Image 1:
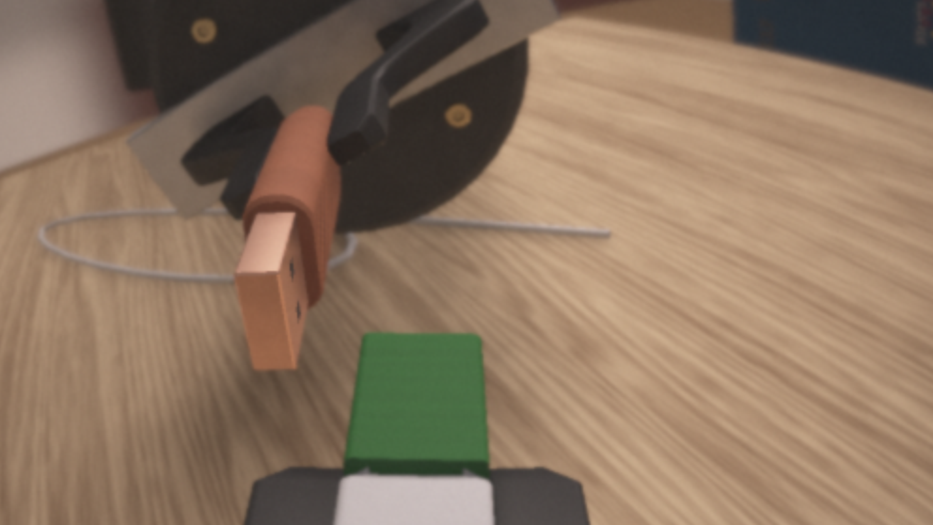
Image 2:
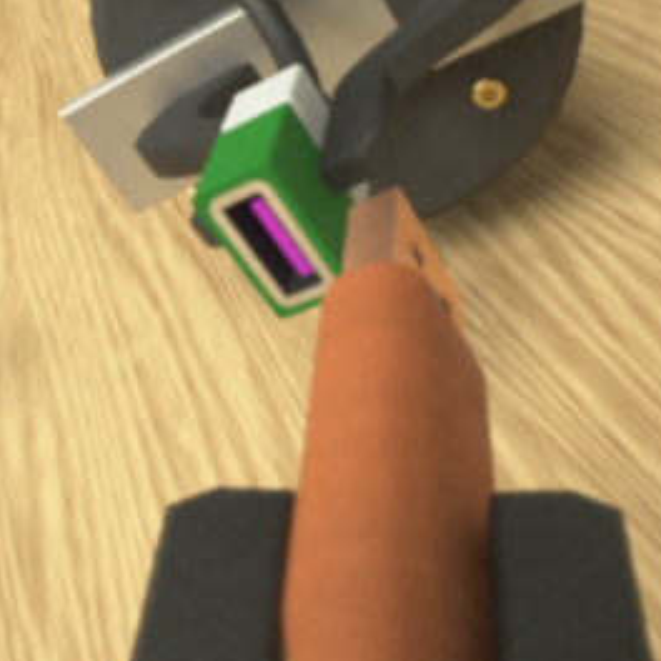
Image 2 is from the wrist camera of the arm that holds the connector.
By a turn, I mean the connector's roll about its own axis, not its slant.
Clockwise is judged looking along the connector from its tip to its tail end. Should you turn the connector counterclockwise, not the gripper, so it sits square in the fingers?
yes

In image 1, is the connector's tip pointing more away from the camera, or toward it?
toward
